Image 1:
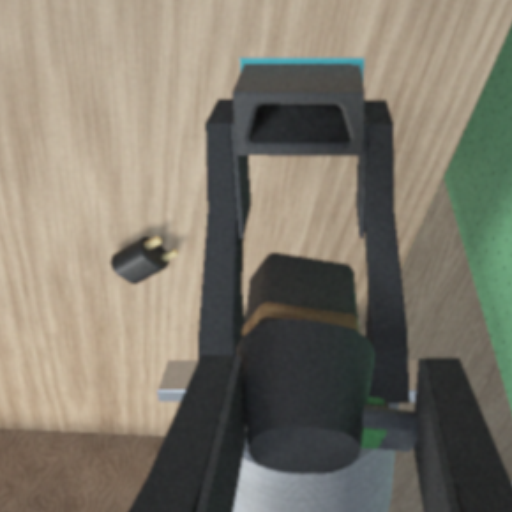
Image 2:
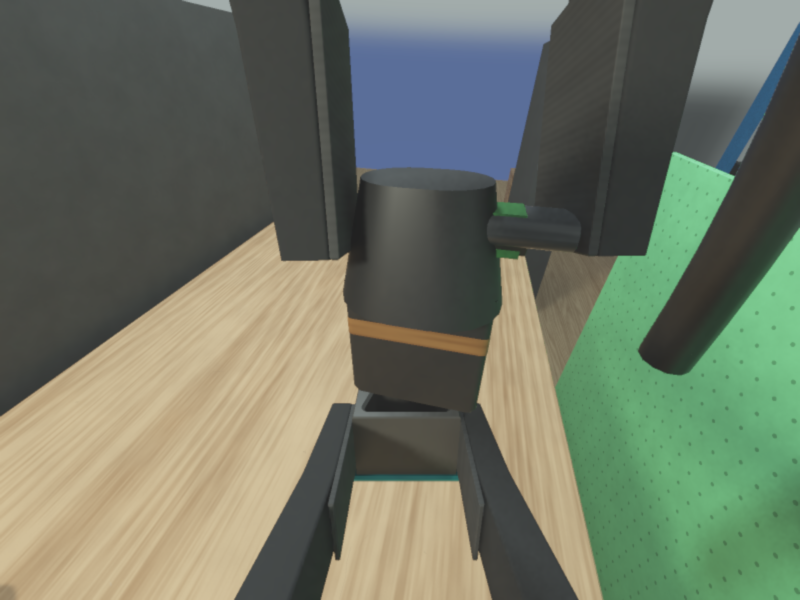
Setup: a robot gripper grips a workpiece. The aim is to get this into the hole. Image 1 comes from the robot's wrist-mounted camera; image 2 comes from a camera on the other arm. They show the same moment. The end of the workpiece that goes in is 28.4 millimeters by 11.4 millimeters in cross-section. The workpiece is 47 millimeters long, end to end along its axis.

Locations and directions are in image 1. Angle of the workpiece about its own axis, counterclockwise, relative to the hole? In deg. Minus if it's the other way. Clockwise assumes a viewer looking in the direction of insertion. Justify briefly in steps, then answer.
Across its tip, its midline runs from (256, 264) to (354, 280)
Matched to the hole, that would run from (256, 273) to (356, 271)
So it's rolled about 14° clockwise
=> -14

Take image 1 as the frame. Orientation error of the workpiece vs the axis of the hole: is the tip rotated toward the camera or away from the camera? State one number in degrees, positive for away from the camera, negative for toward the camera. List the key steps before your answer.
Tip at (306, 272)
30 mm back along its center line: (305, 373)
If it were straight, that would be at (302, 359)
The difference has a component of 14.7 px away from the camera
At about 3.32 px/mm, that's 14.7 / 3.32 = 4.4 mm
Its rear end leans asin(4.4 / 30) = 8° that way, so its tip points toward the camera
=> -8

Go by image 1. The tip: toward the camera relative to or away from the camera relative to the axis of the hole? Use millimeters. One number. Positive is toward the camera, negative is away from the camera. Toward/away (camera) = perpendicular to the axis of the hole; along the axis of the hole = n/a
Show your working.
Image 1: tip at (306, 272), hole at (299, 125)
Image 2: tip at (417, 384), hole at (406, 398)
Let g be the gap along the axis, d the offset away from image 1's camera, and s the offset to the right in image 1
s ≈ 4.7 mm
In image 1 it looks 37.8 mm out along the axis: 0.39 g + 0.92 d - 0.03 s = 37.8
In image 2 it looks 3.2 mm out along the axis: 0.77 g - 0.64 d - 0.05 s = 3.2
Solving: g = 28.6 mm, d = 29.1 mm
=> -29.1

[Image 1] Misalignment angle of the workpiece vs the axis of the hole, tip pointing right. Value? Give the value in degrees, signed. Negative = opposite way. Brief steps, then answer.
Tip at (306, 272)
30 mm back along its center line: (305, 373)
If it were straight, that would be at (302, 359)
The difference has a component of 4.1 px right
At about 4.62 px/mm, that's 4.1 / 4.62 = 0.9 mm
Its rear end leans asin(0.9 / 30) = 2° that way, so its tip points left
=> -2
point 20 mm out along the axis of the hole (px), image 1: (296, 157)
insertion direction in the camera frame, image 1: [-0.01, -0.48, 0.88]
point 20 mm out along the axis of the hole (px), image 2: (406, 350)
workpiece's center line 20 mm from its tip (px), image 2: (420, 315)
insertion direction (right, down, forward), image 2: [0.00, 0.92, 0.39]
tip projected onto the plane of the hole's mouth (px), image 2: (415, 469)
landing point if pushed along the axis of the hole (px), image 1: (309, 213)

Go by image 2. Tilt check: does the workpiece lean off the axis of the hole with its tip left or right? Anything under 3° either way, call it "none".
none

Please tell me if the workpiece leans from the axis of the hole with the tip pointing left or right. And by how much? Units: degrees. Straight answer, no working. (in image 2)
left, 1°
